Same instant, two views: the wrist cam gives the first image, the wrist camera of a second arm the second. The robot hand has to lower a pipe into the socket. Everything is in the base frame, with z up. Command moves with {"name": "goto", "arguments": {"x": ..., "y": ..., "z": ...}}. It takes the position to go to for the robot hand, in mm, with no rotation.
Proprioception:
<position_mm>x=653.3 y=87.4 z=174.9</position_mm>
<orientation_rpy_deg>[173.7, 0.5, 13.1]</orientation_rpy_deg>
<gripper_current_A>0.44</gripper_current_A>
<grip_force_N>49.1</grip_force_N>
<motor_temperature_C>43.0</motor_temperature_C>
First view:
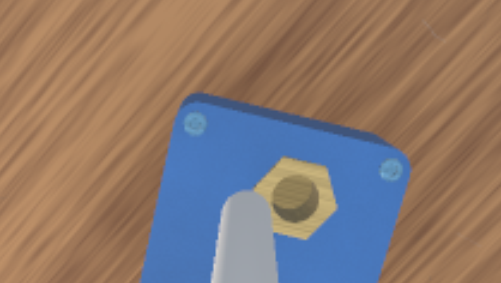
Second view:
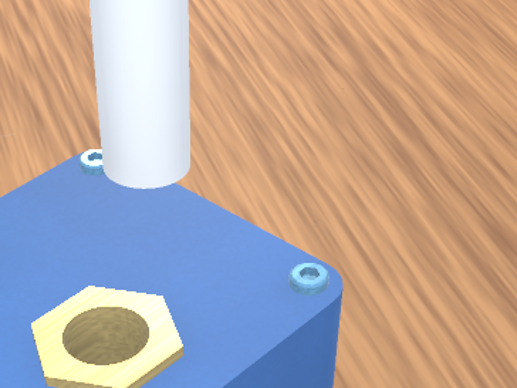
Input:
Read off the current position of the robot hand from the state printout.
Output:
x=653.3 y=87.4 z=174.9
